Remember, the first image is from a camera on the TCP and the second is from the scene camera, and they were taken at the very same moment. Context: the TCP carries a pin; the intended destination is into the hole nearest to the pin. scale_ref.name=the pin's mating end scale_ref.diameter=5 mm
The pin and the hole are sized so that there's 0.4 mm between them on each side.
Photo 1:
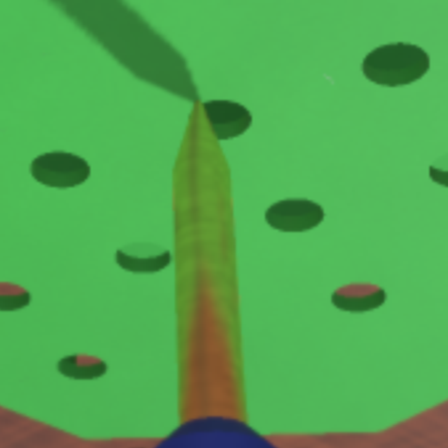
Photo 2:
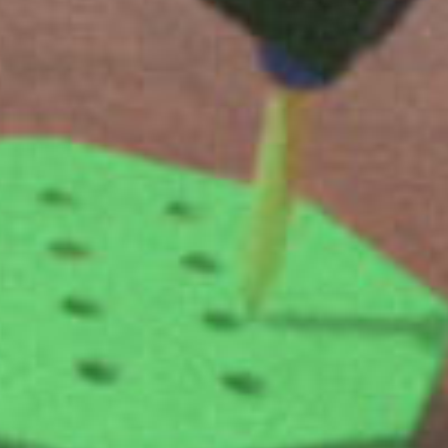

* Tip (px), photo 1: [198, 103]
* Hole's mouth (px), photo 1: [219, 120]
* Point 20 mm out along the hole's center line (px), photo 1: [229, 322]
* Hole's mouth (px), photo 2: [223, 320]
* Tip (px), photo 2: [249, 320]
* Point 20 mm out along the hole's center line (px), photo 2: [253, 165]
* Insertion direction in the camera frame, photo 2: [-0.13, 0.89, 0.43]
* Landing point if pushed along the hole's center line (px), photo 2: [249, 321]
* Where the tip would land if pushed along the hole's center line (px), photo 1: [198, 101]
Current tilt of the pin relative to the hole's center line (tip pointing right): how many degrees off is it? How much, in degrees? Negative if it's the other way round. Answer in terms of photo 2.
0
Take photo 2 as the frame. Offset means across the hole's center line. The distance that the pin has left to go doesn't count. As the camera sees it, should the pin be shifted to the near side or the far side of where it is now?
the near side
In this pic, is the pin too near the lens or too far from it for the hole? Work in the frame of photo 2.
Too far
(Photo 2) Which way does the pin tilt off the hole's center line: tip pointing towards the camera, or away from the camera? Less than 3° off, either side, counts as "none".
none
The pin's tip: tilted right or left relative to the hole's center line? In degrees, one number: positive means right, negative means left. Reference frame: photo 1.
-1
